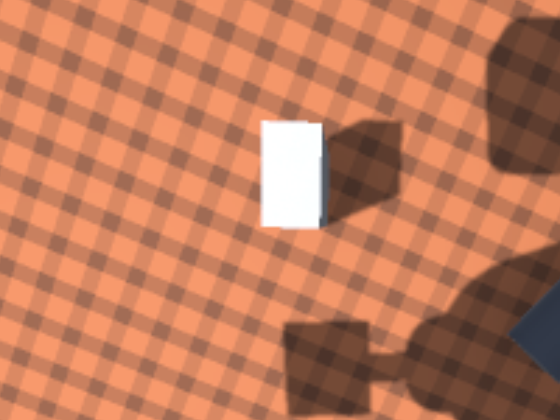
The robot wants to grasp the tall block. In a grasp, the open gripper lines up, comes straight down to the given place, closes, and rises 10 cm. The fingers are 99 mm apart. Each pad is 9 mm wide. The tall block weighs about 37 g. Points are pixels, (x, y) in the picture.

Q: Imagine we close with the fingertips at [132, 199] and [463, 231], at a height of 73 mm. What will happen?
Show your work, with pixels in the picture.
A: Way in: clear.
The fingers overlap it by 36 mm from their tips.
Width at the pads: 15 mm
Once gripped, the pads press on it head-on.
Weight: about 37 g
Center of mass: [302, 185], 11 mm horizontally from the middle of where it's gripped
The pads can hold that.
Answer: It's held firmly, and lifts cleanly.
